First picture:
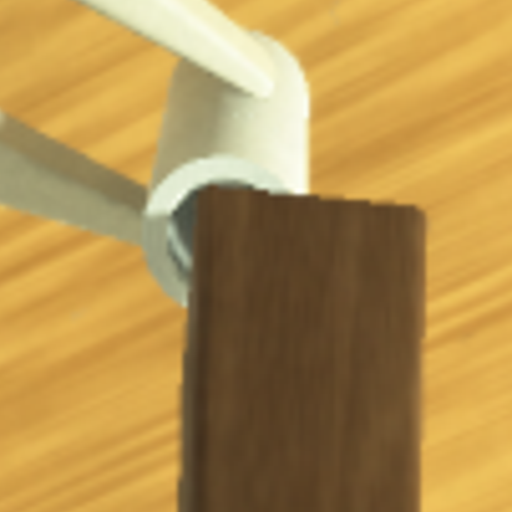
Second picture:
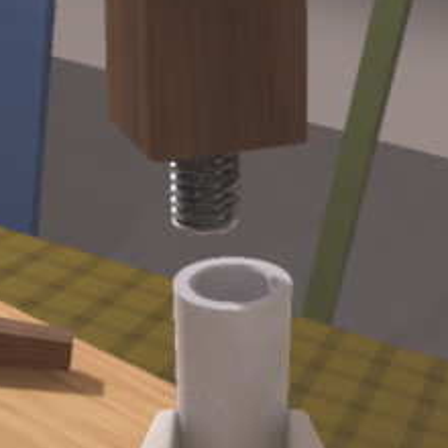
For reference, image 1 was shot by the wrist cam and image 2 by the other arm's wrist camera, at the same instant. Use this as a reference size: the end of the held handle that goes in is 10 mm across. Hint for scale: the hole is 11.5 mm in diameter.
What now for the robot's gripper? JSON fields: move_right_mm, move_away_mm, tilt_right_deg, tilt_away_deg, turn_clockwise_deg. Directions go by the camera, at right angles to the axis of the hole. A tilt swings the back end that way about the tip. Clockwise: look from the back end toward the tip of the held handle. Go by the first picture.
{"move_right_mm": -8.1, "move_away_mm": 0.7, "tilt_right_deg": 0, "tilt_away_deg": 0, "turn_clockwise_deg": 0}
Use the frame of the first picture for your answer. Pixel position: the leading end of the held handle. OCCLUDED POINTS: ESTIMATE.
(302, 258)
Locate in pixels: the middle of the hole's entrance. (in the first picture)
(223, 238)
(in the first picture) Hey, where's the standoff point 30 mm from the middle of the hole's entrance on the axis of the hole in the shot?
(211, 350)
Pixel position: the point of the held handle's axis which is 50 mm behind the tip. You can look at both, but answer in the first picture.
(297, 469)
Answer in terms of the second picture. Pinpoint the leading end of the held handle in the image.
(205, 222)
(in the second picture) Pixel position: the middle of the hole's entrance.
(232, 282)
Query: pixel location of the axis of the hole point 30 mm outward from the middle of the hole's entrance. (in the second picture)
(233, 59)
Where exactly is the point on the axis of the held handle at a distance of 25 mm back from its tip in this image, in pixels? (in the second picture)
(203, 37)
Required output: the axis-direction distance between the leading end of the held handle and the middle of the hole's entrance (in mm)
6.0 mm
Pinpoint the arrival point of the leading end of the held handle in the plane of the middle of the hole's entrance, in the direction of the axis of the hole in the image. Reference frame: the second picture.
(206, 260)
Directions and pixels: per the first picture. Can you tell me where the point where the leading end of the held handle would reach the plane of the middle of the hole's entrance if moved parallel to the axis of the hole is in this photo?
(303, 237)
